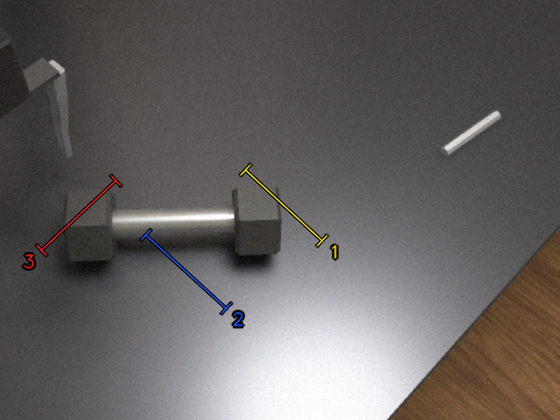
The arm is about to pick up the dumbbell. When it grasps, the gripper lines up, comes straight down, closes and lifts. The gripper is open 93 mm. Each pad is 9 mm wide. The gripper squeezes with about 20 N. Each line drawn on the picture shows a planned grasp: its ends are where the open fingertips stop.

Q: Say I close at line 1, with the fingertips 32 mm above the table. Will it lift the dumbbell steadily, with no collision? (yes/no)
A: no
